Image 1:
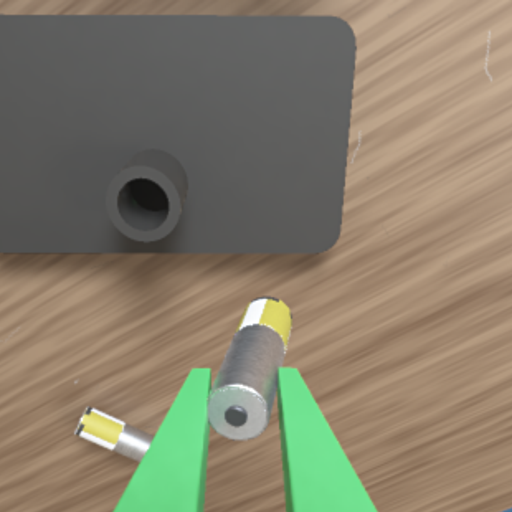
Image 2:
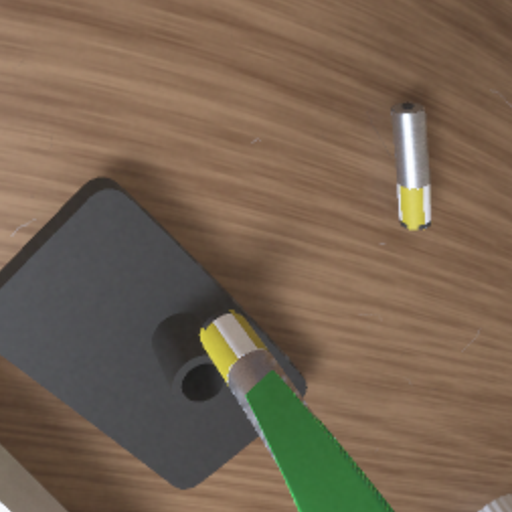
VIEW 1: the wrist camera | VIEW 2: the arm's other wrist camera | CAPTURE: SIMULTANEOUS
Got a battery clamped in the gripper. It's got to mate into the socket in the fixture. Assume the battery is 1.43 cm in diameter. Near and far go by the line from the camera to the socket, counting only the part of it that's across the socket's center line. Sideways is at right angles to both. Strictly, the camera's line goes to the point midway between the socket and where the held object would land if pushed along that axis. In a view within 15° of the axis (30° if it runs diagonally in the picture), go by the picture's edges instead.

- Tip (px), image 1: (267, 319)
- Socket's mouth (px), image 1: (143, 205)
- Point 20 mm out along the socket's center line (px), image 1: (133, 222)
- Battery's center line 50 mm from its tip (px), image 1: (236, 414)
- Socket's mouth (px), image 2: (203, 383)
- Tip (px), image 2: (221, 329)
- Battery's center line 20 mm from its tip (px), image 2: (253, 374)
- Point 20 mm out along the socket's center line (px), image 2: (220, 416)
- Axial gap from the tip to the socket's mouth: 36.4 mm
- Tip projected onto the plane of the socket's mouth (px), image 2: (185, 273)
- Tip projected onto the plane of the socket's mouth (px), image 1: (263, 274)
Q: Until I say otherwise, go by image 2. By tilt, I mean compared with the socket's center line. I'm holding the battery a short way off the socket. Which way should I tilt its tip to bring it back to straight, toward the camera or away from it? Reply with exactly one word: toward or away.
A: away
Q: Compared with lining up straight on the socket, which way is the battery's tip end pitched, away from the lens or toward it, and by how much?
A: Toward the lens, 9°
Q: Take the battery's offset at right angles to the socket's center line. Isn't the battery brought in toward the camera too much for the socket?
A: Yes
